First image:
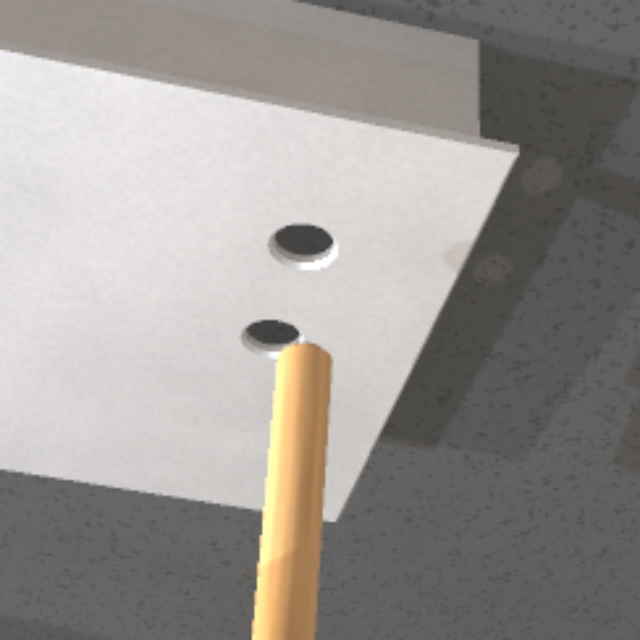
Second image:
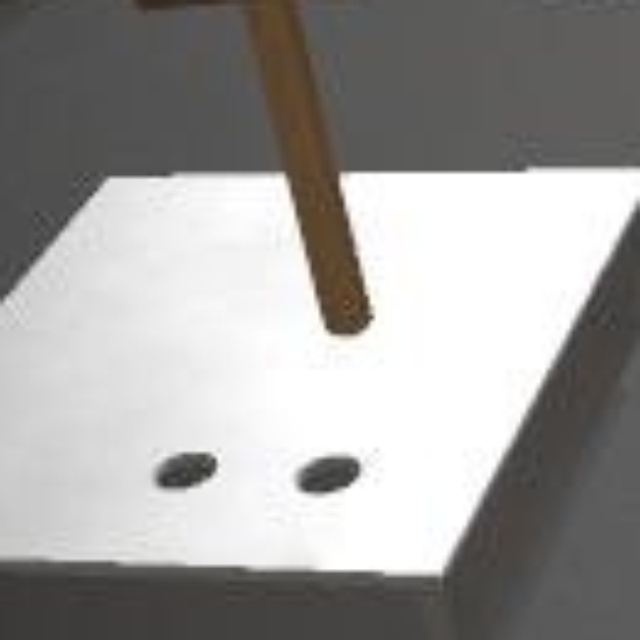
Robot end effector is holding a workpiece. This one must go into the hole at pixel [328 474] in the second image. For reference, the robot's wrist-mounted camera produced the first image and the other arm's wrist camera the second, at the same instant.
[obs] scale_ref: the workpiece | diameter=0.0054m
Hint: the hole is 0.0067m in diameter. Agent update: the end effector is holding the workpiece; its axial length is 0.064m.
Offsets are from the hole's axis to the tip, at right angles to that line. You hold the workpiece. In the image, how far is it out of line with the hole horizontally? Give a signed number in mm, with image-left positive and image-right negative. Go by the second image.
-6 mm

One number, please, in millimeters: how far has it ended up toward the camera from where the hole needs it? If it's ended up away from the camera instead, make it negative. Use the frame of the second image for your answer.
+3 mm

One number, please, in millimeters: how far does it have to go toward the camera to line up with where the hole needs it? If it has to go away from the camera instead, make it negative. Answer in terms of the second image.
-3 mm

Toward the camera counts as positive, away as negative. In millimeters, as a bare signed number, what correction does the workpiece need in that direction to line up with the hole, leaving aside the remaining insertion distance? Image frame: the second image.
-3
